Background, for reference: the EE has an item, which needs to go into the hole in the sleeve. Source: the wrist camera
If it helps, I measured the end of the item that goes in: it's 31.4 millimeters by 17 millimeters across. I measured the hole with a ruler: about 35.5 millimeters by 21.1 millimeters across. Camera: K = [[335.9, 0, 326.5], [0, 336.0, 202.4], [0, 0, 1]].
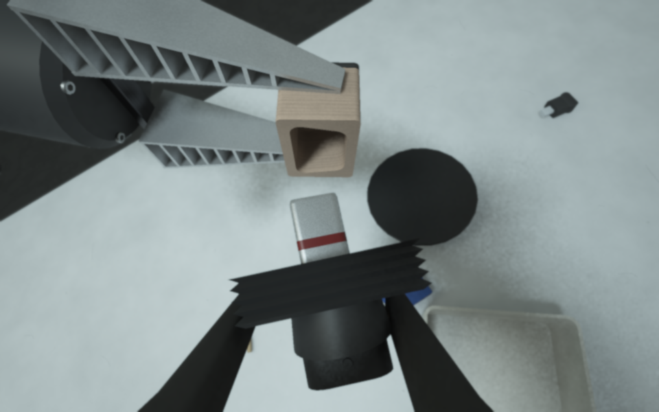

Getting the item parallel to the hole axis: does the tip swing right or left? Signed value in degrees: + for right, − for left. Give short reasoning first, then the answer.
Tip at (314, 202)
50 mm back along its center line: (342, 335)
If it were straight, that would be at (310, 342)
The difference has a component of 33.2 px right
At about 2.89 px/mm, that's 33.2 / 2.89 = 11.5 mm
Its back end leans asin(11.5 / 50) = 13° that way, so its tip points left
=> +13

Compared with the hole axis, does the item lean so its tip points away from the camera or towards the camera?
Towards

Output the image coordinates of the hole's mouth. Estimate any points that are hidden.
(319, 152)

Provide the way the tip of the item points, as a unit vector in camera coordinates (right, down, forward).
[-0.21, -0.96, 0.17]

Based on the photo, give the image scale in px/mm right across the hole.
2.5

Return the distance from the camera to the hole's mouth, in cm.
13.6 cm

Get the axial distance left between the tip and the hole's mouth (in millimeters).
20.5 mm

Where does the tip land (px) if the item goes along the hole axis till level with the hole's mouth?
(316, 156)
